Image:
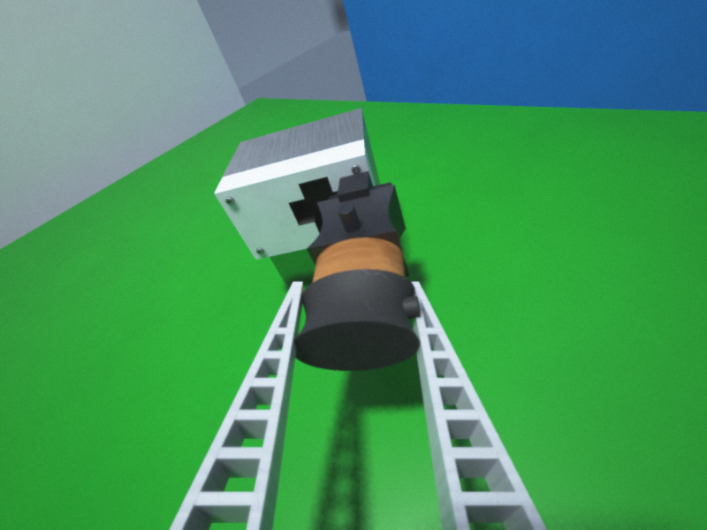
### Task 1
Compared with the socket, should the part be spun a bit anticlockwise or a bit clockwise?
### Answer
clockwise
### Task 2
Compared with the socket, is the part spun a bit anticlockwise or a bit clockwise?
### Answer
anticlockwise
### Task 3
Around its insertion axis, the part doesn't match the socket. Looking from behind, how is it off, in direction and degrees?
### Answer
Counter-clockwise by 2.0°
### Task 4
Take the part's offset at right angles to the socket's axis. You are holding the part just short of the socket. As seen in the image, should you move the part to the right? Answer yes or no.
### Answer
No
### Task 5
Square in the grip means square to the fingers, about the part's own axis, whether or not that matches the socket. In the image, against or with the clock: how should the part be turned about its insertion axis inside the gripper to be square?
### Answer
with the clock
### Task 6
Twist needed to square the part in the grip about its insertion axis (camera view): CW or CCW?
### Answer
CW
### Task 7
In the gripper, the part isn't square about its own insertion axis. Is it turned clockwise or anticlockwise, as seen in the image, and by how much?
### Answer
anticlockwise, 17.2°
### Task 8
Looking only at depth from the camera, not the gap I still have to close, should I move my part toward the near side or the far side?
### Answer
Toward the far side.
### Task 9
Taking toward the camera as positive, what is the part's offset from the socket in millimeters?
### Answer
6 mm
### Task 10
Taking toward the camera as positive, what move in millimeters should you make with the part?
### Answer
-6 mm
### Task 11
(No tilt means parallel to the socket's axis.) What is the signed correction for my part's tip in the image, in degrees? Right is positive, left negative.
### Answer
-3.9°
